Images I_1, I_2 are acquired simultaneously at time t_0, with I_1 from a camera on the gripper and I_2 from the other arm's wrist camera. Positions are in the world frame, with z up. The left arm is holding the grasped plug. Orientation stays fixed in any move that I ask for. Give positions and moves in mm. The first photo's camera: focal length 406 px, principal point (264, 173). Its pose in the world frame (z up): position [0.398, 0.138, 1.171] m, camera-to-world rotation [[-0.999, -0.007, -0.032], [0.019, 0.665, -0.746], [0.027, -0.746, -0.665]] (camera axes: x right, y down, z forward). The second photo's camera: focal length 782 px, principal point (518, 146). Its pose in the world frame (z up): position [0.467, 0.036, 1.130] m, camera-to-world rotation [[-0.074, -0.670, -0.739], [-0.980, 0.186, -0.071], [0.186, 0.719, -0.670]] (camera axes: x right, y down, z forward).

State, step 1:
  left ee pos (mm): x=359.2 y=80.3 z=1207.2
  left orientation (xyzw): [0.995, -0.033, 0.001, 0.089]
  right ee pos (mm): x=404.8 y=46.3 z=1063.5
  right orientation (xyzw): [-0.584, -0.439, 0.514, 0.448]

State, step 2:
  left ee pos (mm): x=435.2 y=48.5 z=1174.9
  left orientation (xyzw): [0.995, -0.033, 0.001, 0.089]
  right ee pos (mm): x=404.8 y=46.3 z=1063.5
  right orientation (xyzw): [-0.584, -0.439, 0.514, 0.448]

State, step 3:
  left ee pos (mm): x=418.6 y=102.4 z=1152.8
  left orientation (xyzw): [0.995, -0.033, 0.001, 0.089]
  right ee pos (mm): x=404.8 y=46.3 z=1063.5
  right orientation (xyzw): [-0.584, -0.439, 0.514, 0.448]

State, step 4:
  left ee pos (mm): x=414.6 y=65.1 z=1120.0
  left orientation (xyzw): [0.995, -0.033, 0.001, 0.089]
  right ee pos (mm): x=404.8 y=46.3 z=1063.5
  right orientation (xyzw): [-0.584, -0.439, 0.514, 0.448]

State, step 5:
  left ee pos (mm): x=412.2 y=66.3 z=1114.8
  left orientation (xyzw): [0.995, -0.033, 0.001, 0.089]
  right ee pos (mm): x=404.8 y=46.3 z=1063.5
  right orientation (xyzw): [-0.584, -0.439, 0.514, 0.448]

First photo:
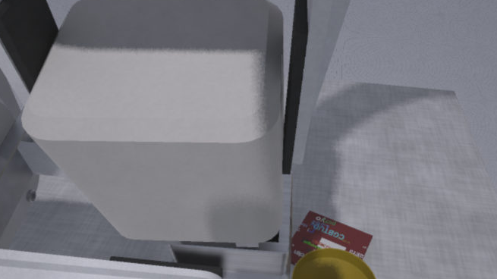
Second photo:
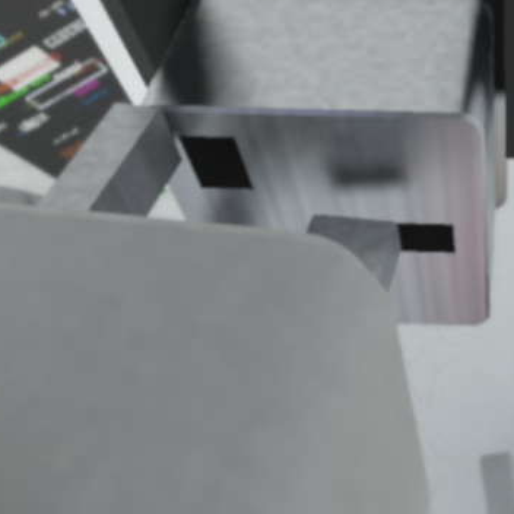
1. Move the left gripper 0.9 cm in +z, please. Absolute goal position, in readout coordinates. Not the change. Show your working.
Now at x=412.2 y=66.3 z=1114.8
Move by x=0.0 y=0.0 z=9.0
x: 412.2 + 0.0 = 412.2
y: 66.3 + 0.0 = 66.3
z: 1114.8 + 9.0 = 1123.8
=> x=412.2 y=66.3 z=1123.8
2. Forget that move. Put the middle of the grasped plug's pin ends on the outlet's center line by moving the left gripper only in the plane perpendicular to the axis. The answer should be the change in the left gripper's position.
x=-5.6 y=-3.5 z=0.8
